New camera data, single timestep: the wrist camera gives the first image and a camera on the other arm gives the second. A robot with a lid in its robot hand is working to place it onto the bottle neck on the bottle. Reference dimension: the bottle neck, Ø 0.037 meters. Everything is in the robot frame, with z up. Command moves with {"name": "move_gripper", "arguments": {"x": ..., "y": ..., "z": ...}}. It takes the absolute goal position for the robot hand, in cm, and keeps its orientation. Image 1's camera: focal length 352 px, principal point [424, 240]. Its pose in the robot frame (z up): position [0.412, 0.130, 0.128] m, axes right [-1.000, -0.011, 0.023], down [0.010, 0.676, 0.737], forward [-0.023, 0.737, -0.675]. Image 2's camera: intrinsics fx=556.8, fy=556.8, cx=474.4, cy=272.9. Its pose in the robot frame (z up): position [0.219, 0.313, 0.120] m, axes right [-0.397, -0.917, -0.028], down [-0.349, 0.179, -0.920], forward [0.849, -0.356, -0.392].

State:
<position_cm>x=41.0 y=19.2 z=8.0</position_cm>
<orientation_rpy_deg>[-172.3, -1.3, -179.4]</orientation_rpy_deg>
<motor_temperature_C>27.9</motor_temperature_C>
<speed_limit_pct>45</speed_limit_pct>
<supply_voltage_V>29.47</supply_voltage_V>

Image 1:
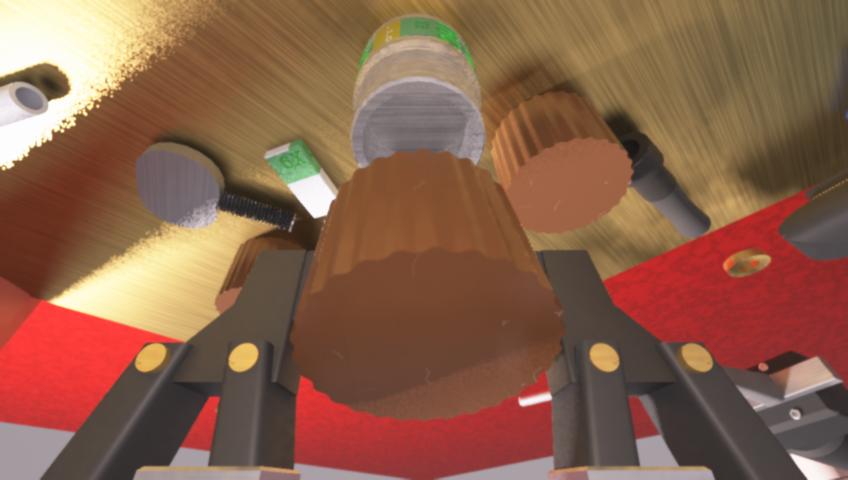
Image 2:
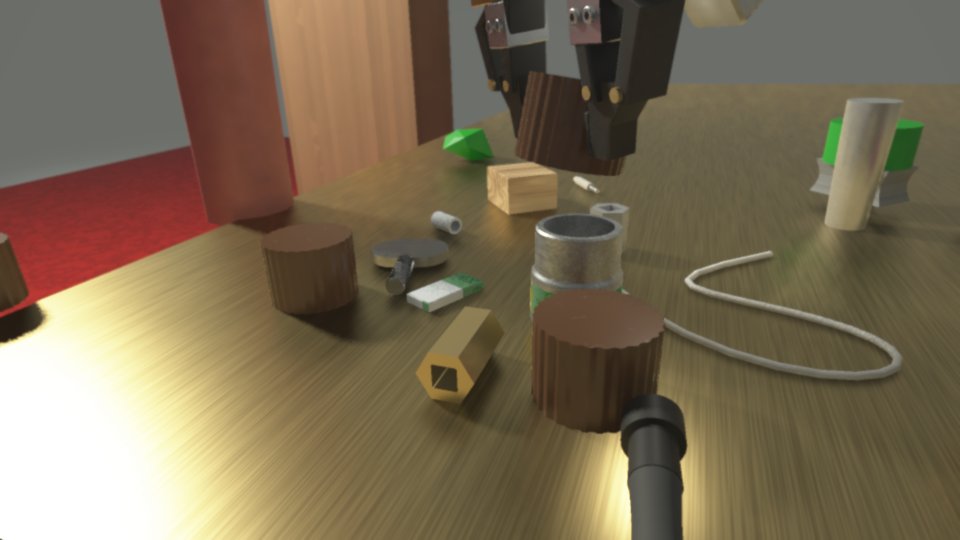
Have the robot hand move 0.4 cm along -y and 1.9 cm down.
{"name": "move_gripper", "arguments": {"x": 41.0, "y": 18.8, "z": 6.1}}
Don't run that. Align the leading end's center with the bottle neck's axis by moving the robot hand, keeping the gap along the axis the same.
{"name": "move_gripper", "arguments": {"x": 41.0, "y": 18.5, "z": 8.0}}
